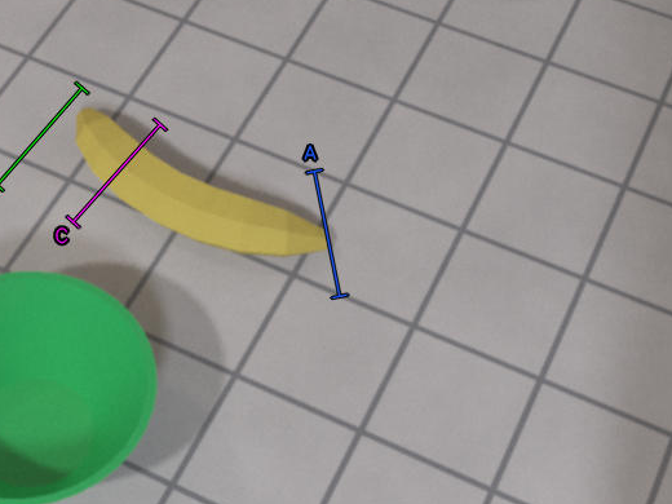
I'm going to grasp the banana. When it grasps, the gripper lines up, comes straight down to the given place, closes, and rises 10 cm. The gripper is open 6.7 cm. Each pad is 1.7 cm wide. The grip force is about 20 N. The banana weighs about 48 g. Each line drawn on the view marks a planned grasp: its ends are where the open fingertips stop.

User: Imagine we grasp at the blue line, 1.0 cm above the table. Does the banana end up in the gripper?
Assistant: No
